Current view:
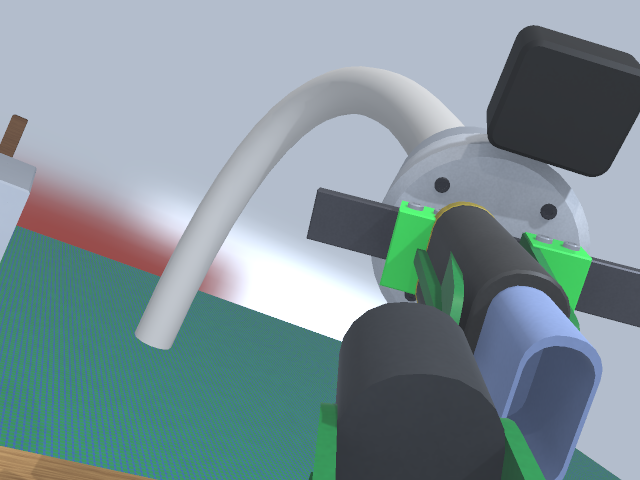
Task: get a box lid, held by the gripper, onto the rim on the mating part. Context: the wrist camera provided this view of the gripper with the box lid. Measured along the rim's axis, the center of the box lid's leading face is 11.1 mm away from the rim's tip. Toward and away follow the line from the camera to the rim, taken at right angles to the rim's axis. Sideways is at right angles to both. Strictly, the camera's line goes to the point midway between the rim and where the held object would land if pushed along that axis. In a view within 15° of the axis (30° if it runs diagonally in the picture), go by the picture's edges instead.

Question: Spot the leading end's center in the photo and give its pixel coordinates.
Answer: (398, 414)

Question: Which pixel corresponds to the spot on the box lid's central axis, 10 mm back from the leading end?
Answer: (404, 454)

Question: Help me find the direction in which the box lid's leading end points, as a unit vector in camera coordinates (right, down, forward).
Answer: [0.05, -0.26, 0.96]

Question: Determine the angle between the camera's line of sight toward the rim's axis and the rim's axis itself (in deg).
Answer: 33.7°

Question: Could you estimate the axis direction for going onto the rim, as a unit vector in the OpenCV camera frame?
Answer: [0.04, -0.25, 0.97]

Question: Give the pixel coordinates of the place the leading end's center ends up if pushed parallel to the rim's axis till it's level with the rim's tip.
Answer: (393, 379)

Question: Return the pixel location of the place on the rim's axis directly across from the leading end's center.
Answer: (565, 459)

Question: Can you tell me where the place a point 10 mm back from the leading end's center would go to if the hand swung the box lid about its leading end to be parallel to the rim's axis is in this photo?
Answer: (404, 453)

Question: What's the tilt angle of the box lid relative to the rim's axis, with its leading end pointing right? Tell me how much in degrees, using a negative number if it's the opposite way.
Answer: 0.4

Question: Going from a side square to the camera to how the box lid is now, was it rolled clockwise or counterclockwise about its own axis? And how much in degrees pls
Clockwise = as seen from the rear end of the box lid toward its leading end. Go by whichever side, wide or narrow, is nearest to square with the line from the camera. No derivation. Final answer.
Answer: clockwise, 12.0°

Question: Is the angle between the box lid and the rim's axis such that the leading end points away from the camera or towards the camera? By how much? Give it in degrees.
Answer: towards, 0.4°

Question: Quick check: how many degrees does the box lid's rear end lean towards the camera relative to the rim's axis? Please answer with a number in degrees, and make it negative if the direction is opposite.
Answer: -0.4

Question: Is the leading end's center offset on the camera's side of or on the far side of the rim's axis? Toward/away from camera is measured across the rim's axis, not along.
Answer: camera's side

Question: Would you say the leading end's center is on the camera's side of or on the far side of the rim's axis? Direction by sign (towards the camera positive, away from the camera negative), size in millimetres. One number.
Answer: 15

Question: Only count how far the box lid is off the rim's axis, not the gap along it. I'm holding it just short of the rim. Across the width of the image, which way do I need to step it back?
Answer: To the right.

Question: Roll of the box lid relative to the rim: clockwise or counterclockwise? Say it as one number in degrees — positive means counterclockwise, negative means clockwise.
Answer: 9.3

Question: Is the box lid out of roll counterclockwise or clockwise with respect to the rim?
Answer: counterclockwise
